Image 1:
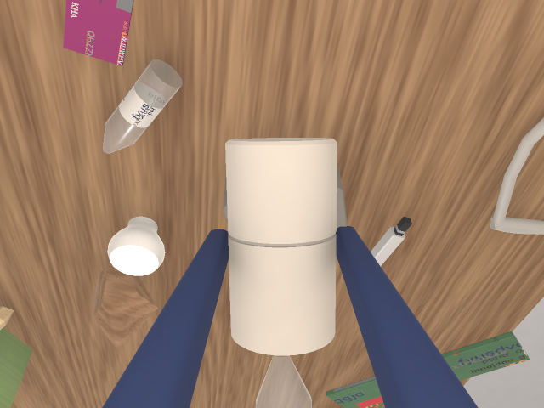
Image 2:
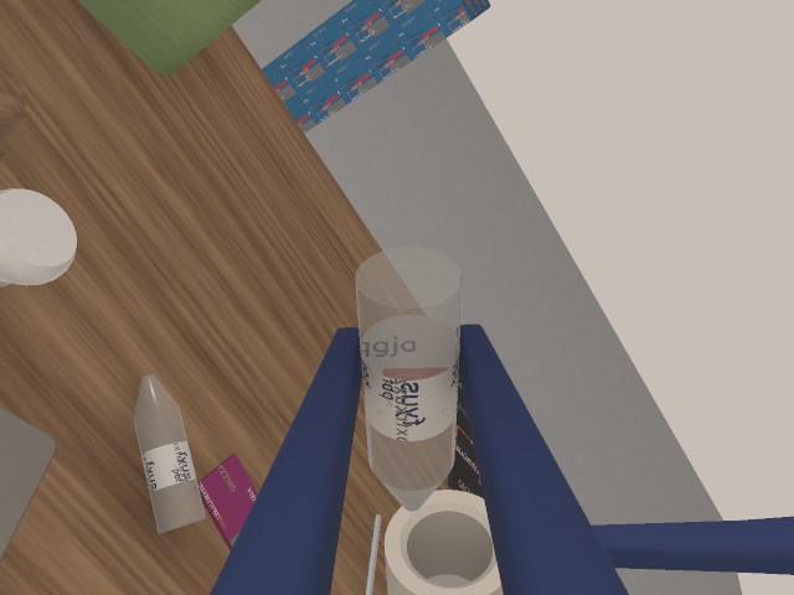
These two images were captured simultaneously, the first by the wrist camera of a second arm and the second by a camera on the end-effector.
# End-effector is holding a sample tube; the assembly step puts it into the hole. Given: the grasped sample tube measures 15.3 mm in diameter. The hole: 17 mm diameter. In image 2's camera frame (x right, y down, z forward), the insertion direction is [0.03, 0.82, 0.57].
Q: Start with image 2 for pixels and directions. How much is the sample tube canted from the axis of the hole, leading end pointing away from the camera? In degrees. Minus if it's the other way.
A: 2
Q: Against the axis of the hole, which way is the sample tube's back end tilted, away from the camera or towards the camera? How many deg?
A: Towards, 2°
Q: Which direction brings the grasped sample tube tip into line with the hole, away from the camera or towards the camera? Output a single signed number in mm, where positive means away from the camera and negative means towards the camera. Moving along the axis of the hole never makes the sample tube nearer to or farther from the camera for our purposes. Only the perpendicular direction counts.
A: -1
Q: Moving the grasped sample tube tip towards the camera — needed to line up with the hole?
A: Yes
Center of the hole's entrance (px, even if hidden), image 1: [282, 329]
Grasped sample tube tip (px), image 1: [281, 353]
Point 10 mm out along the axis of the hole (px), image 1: [283, 367]
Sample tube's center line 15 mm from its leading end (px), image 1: [283, 404]
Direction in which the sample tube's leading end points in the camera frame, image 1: [-0.05, -0.99, -0.16]
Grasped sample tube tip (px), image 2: [412, 502]
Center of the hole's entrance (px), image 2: [449, 542]
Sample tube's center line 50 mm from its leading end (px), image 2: [408, 291]
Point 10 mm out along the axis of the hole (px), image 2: [450, 509]
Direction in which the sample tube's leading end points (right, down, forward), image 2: [0.02, 0.80, 0.60]
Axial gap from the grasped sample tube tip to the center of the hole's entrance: 10 mm
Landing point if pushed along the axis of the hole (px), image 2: [413, 536]
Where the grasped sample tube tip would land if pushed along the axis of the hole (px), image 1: [280, 317]
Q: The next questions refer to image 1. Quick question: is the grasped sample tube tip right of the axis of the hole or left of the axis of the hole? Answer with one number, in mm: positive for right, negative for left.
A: -1
